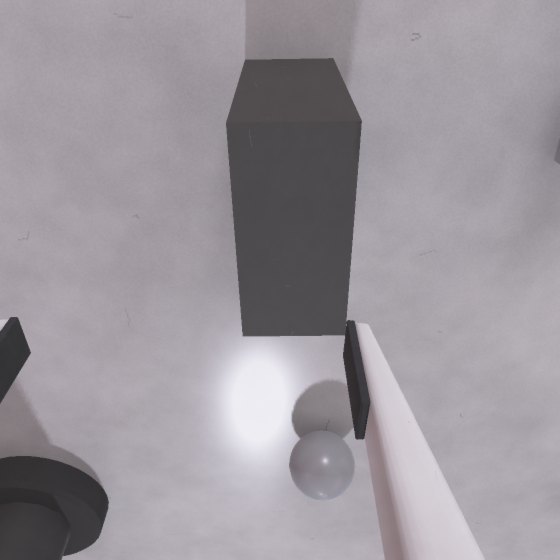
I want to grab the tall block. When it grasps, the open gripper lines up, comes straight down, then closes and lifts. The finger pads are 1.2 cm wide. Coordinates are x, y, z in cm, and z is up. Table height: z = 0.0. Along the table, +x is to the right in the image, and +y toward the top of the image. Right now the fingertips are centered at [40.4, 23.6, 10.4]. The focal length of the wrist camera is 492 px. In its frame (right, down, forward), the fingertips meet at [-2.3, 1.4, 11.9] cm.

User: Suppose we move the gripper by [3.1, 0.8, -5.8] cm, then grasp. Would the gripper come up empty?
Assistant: No.

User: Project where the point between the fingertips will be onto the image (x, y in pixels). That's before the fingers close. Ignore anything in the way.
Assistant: [304, 201]

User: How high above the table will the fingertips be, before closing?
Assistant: 4.6 cm

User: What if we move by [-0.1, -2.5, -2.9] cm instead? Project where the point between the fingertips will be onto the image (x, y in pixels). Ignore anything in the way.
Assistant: [204, 337]

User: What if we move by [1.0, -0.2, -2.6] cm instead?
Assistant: [234, 282]

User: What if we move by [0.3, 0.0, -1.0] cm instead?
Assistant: [203, 309]

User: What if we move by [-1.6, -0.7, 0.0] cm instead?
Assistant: [124, 358]
